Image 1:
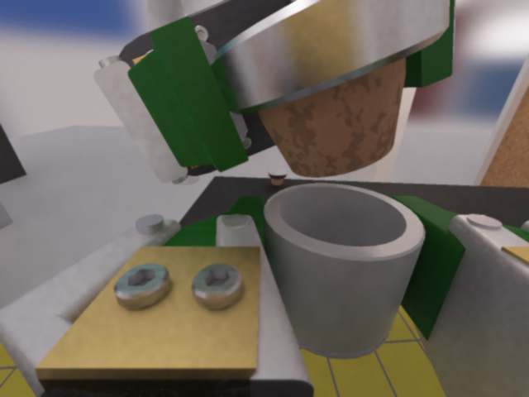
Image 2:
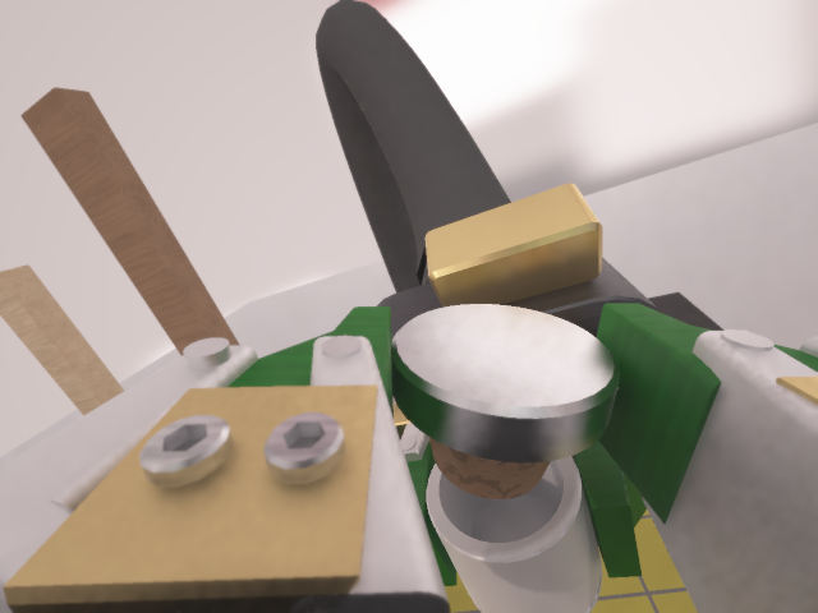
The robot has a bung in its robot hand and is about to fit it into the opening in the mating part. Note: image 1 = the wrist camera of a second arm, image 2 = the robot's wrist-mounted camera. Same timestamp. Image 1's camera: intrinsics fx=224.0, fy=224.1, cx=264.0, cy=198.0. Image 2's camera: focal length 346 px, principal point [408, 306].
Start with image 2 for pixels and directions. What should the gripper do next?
Swing the bung's back end 20° left, pivoting on its leading end. Shift the bung 3.5 mm to the far side. Then slide it straight in.
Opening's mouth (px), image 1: [337, 209]
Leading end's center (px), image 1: [337, 152]
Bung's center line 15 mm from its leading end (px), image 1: [321, 79]
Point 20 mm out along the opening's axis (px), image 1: [352, 116]
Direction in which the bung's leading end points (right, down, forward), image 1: [0.34, 0.82, 0.45]
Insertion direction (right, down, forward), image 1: [0.00, 0.90, 0.43]
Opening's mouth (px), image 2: [497, 478]
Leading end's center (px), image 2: [486, 451]
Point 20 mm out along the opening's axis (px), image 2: [471, 410]
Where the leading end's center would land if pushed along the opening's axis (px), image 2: [502, 492]
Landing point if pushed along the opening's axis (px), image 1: [330, 202]
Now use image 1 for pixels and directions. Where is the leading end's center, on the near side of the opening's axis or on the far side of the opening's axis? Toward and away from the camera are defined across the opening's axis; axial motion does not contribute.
Far side
